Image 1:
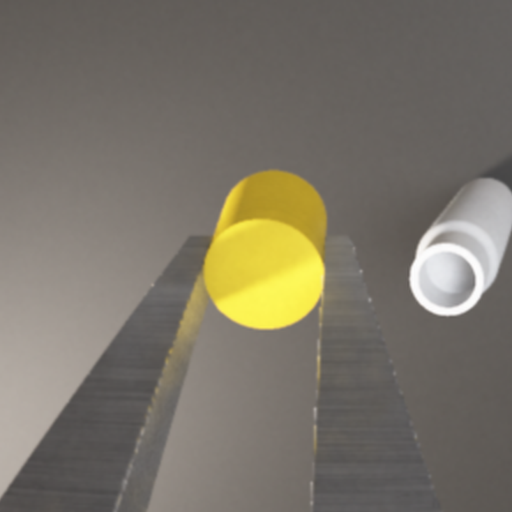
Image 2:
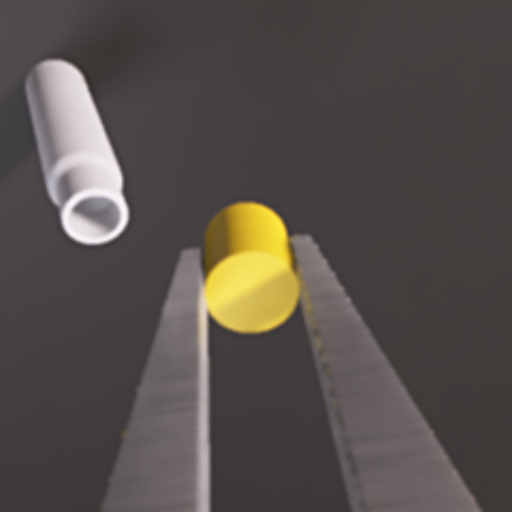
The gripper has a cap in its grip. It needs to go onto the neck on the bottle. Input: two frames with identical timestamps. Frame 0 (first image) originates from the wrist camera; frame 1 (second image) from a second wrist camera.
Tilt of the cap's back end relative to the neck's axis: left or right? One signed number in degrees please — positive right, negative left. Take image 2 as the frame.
-12

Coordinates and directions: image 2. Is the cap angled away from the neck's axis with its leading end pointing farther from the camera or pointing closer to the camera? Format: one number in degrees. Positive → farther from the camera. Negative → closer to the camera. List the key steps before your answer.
Leading end at (245, 240)
20 mm back along its center line: (250, 282)
If it were straight, that would be at (275, 290)
The difference has a component of 14.8 px closer to the camera
At about 3.36 px/mm, that's 14.8 / 3.36 = 4.4 mm
Its back end leans asin(4.4 / 20) = 13° that way, so its leading end points farther from the camera
So: 13

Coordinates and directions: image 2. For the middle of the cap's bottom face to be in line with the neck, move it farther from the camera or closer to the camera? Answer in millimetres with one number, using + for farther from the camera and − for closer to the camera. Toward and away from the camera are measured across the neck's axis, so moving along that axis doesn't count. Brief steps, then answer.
Image 2: leading end at (245, 240), neck at (95, 217)
Image 1: leading end at (274, 219), neck at (446, 279)
Let g be the gap along the axis, d the offset away from image 2's camera, and s the offset to the right in image 2
s ≈ 29.2 mm
In image 2 it looks 14.1 mm out along the axis: 0.54 g + 0.83 d - 0.15 s = 14.1
In image 1 it looks 5.6 mm out along the axis: 0.29 g - 0.77 d + 0.56 s = 5.6
Solving: g = 8.1 mm, d = 17.0 mm
So: -17.0

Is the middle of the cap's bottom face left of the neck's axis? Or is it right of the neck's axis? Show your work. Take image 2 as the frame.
Leading end at (245, 240), neck at (95, 217)
Gap along the axis ≈ 7.9 mm
Pushed straight on, it lands at (235, 223)
Its miss has a component of 124.3 px right
Scale that way ≈ 4.26 px/mm
Offset = 124.3 / 4.26 = 29.2 mm
So: right

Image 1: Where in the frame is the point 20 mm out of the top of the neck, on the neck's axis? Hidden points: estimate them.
(430, 310)

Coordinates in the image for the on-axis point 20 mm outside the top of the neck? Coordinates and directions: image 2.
(111, 269)

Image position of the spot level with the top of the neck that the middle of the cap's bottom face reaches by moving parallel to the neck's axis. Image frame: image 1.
(288, 211)
